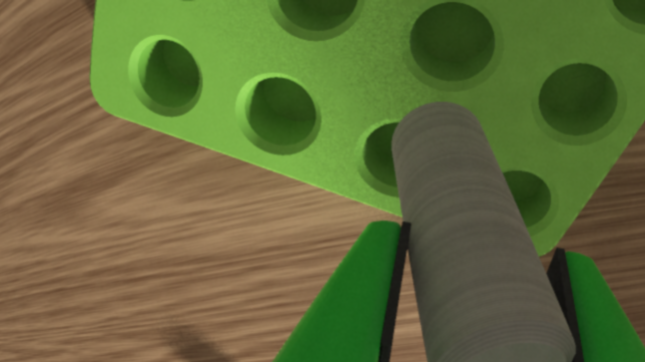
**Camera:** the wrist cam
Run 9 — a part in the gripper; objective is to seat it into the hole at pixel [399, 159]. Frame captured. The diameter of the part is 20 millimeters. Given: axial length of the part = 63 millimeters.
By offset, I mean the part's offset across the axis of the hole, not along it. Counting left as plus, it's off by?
-7.8 mm
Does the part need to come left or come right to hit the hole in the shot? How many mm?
Left, 7.8 mm
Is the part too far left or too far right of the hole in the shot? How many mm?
Right, 7.8 mm
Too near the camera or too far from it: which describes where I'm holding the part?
Too near the camera.
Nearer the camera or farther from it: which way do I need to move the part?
Farther from it.
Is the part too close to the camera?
Yes.
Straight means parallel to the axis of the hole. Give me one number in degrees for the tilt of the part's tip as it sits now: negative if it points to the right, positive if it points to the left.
+12°
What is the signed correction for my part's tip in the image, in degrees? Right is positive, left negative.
12°
